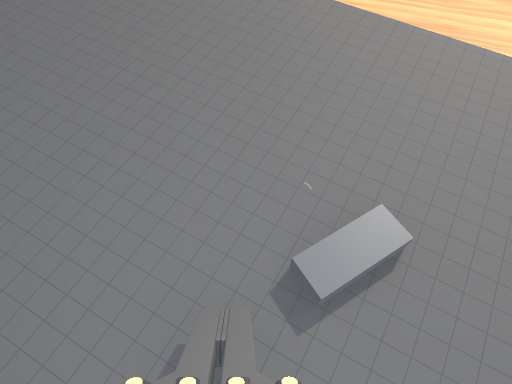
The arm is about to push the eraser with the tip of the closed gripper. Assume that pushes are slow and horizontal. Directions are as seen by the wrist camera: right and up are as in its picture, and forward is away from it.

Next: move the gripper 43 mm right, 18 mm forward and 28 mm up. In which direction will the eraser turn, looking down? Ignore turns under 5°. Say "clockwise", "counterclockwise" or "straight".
clockwise

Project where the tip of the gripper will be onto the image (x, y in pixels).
(317, 250)

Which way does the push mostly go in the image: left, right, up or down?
right

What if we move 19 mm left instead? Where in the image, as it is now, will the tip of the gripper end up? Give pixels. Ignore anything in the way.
(180, 320)

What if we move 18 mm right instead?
(267, 320)

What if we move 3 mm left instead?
(218, 320)
